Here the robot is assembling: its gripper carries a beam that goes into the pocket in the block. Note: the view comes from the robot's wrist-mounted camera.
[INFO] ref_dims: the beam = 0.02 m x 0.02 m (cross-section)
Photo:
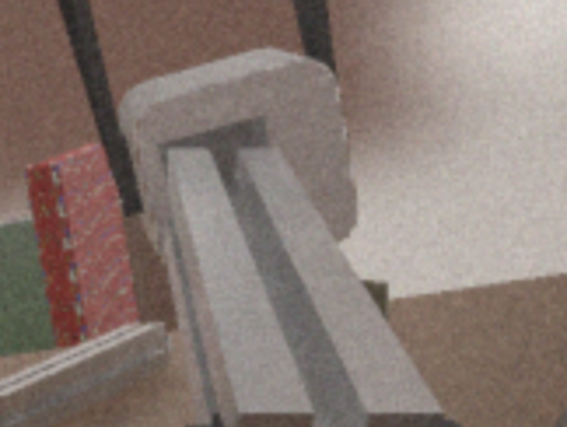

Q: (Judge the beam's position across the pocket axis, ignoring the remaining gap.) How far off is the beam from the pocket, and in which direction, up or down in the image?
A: 2.3 mm down

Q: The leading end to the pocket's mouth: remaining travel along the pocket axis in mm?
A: Hard to tell when looking along the axis: roughly 0 to 13 mm. A side view would settle it.

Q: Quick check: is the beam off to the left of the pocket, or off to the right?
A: It's off to the left.

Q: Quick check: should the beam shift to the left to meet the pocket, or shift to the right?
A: It should shift to the right.

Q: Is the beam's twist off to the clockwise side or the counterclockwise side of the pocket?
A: clockwise
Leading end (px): (219, 201)
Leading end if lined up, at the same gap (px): (229, 189)
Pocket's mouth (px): (221, 182)

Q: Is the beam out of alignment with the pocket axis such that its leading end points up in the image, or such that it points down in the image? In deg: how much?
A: Up, 4.7°

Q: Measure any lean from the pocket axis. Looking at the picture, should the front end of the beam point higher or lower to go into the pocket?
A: lower
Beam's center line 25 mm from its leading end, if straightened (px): (243, 226)
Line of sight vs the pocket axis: 12.9°
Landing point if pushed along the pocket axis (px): (212, 193)
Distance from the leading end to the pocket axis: 2.8 mm
